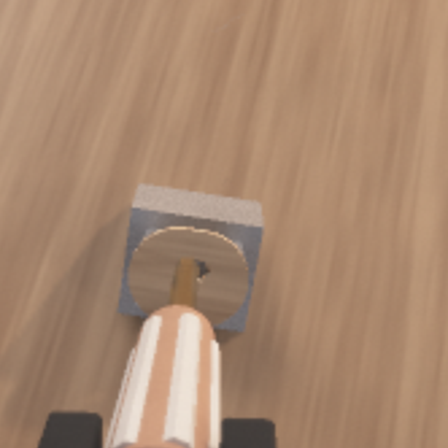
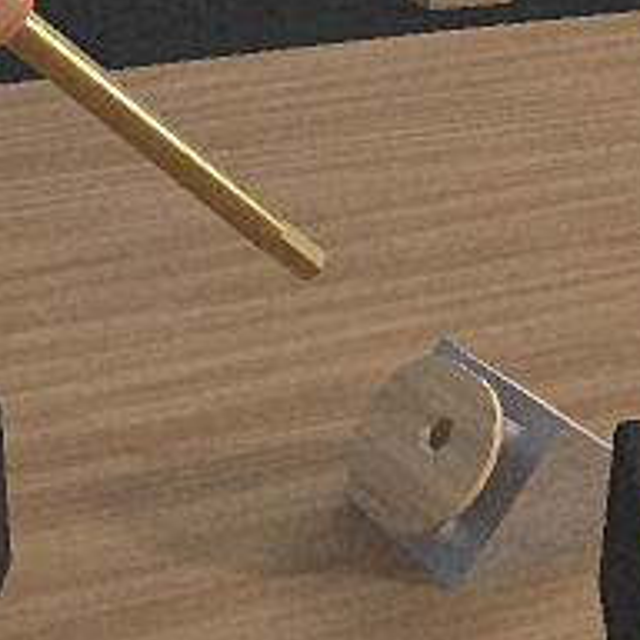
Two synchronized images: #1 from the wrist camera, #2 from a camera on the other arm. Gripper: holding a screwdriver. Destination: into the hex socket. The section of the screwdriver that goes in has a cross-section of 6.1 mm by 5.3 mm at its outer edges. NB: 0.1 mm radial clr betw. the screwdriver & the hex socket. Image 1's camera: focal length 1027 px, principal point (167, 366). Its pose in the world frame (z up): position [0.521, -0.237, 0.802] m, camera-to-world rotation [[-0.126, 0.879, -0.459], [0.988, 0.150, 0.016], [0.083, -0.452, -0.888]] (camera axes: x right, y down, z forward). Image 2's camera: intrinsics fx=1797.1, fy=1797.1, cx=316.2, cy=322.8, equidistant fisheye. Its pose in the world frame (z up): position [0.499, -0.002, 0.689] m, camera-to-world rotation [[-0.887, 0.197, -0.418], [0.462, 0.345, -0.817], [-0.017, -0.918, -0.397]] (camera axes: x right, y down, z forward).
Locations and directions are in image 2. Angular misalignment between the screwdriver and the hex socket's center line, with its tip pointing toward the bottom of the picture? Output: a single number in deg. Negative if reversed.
6
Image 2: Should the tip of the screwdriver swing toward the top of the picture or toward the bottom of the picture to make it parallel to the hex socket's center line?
Up
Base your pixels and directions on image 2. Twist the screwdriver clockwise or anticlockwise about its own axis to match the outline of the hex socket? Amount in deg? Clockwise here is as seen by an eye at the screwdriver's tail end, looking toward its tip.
Unclear from this view: probably between 23 degrees clockwise and 7 degrees anticlockwise. I'd look again from closer, or from another side.
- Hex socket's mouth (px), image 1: (197, 270)
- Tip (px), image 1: (187, 267)
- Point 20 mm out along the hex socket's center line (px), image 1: (195, 294)
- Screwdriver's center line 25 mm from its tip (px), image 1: (184, 290)
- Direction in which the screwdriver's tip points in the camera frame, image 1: [0.05, -0.30, 0.95]
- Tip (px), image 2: (313, 267)
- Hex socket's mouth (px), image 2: (435, 432)
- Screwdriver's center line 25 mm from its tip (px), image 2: (203, 177)
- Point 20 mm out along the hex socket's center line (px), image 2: (351, 384)
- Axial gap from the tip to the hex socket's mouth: 36 mm
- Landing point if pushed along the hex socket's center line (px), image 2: (464, 361)
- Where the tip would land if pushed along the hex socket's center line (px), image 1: (191, 227)
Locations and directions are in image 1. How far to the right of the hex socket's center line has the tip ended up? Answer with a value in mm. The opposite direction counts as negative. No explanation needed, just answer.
-3
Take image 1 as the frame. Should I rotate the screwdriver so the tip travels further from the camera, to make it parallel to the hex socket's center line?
No
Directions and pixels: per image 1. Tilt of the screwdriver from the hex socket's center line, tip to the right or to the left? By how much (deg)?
0 degrees
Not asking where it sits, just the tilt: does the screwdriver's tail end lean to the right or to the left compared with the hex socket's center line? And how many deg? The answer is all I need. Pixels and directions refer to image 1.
0 degrees
